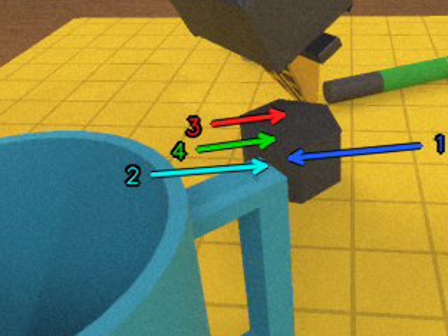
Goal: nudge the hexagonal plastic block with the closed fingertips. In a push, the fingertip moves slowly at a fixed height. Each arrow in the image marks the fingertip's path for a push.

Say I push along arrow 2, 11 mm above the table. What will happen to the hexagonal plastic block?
It slides, and turns counterclockwise by about 15° (seen from above).
